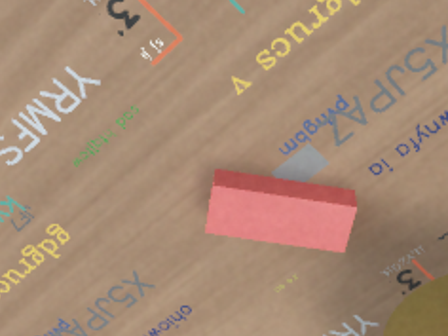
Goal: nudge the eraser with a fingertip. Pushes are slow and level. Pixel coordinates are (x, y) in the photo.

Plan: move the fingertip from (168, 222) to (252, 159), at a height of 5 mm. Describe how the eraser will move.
It slides, and turns clockwise by about 30° (seen from above).
